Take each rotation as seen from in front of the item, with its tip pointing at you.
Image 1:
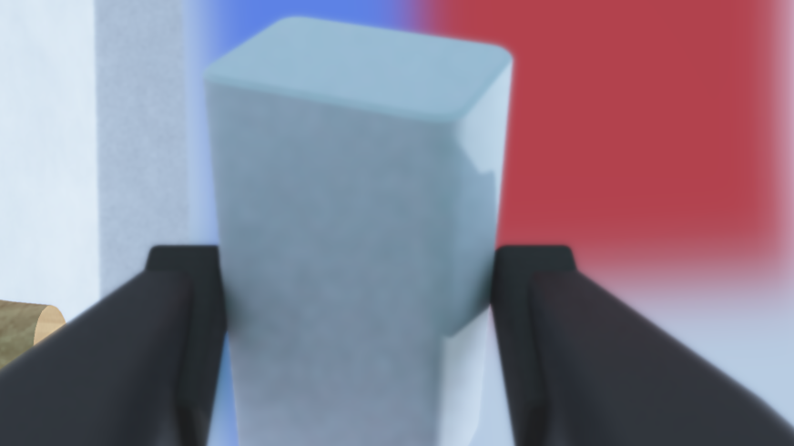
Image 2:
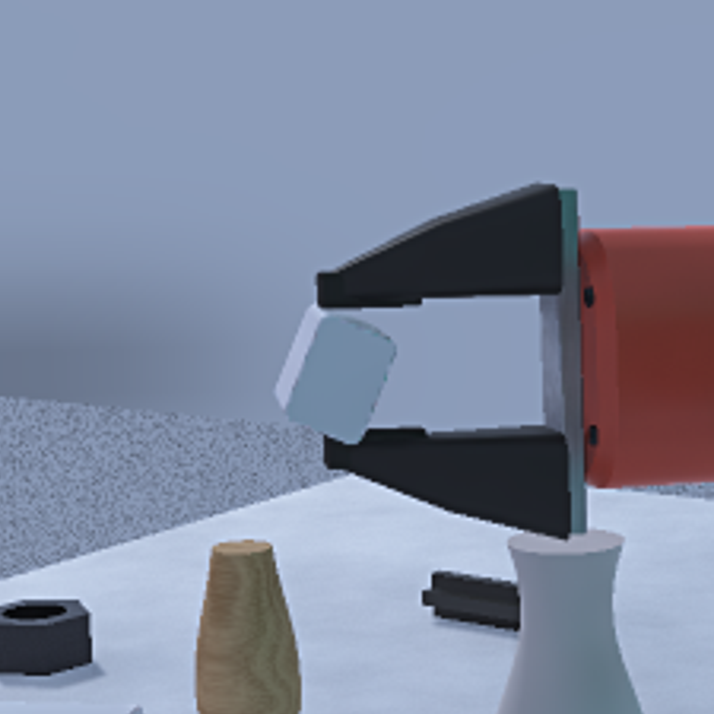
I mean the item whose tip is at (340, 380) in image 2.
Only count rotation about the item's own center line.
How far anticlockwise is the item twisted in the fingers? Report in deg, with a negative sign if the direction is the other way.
-24
